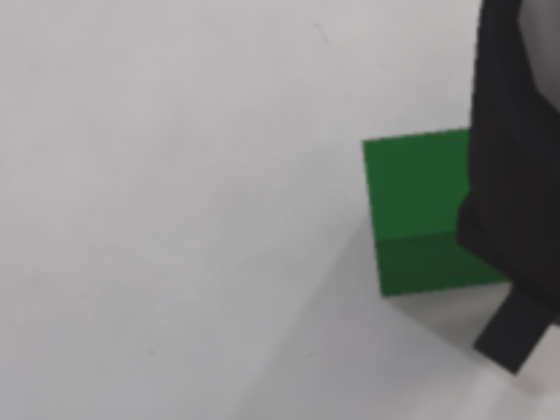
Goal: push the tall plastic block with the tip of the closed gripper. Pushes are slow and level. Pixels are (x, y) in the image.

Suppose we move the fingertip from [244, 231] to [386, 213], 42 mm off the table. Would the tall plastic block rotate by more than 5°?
No
